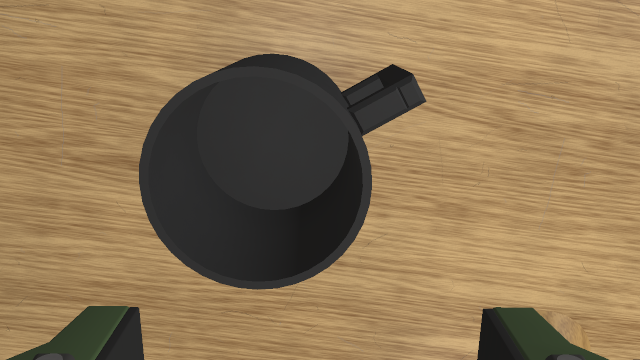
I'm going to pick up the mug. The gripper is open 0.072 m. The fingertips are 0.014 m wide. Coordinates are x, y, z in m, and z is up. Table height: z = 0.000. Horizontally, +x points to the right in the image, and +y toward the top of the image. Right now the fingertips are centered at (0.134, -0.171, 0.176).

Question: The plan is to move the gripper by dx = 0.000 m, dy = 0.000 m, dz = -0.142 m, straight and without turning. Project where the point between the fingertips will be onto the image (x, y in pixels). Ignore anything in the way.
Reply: (312, 166)

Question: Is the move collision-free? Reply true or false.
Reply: false
